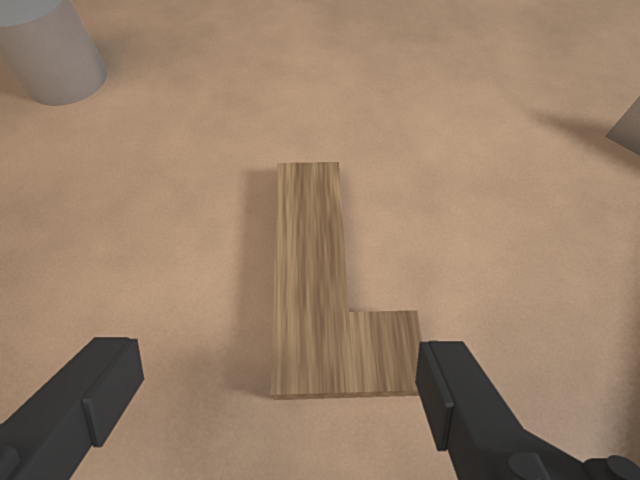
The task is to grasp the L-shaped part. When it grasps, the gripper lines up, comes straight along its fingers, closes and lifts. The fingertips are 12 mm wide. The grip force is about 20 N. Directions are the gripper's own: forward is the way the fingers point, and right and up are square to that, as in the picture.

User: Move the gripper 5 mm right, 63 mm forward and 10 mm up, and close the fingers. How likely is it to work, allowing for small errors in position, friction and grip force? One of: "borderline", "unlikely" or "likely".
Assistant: borderline

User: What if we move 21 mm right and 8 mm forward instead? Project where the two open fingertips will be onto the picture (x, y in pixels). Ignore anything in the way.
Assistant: (232, 340) and (489, 343)
